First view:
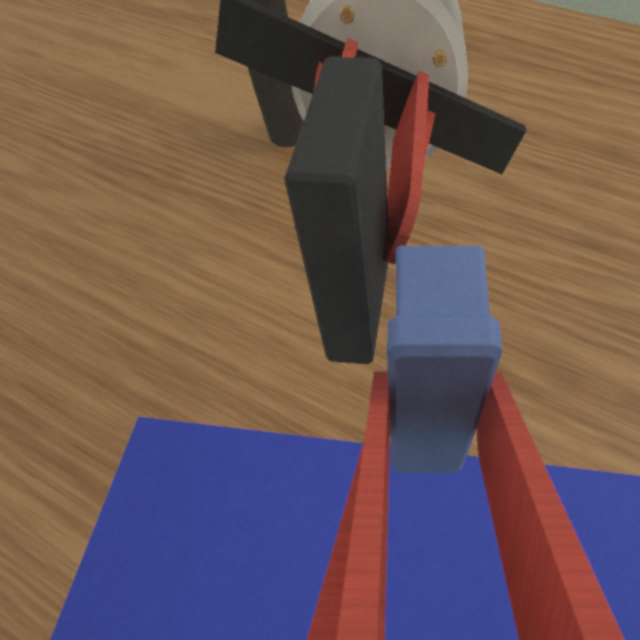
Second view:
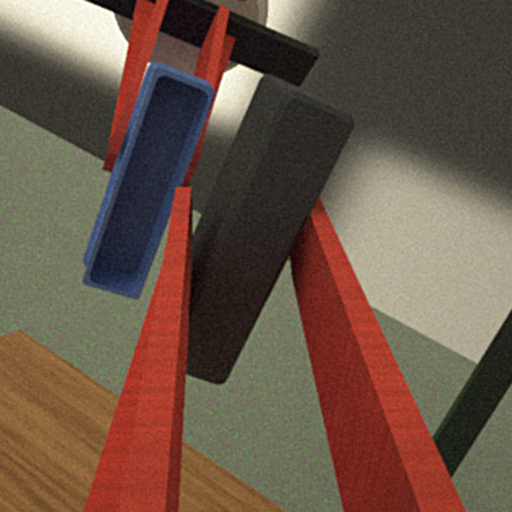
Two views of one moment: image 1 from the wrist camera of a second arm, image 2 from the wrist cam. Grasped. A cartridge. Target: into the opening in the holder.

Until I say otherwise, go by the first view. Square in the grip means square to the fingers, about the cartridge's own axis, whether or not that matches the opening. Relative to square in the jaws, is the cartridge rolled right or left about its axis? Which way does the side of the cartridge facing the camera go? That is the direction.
left
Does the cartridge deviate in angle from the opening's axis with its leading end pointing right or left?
left
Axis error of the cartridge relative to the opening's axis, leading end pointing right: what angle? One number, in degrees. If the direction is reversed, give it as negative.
-6
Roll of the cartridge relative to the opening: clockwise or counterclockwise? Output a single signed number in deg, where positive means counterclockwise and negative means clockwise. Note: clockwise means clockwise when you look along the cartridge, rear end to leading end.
-1
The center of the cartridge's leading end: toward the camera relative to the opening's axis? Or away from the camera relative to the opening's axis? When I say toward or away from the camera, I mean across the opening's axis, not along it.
toward
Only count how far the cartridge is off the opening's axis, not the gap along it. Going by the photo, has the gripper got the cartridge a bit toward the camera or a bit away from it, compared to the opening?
A bit toward the camera, 8.8 mm.
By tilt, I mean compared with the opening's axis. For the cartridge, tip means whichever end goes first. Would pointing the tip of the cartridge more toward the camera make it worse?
Yes
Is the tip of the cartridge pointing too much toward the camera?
Yes
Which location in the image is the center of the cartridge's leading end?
[336, 290]
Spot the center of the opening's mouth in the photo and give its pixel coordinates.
[431, 336]
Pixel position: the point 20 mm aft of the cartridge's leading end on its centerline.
[349, 231]
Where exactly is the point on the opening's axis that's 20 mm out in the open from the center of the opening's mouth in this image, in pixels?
[429, 270]
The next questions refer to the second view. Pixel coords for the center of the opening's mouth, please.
[146, 190]
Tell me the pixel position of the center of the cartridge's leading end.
[239, 189]
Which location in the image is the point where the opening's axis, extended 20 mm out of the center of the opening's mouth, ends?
[147, 209]
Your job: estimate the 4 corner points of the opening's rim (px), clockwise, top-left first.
[158, 72], [210, 93], [135, 295], [87, 281]
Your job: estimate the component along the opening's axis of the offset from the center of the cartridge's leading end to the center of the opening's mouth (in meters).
0.0062 m
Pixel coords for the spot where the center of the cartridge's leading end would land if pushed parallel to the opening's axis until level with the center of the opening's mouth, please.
[235, 184]
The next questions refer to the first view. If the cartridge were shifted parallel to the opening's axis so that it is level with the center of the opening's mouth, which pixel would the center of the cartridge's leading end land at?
[335, 313]
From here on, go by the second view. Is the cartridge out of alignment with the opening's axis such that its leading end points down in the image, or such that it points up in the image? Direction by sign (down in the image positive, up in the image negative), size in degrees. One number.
-3
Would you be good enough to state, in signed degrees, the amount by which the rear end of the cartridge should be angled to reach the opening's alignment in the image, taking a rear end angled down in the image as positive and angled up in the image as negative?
-3°
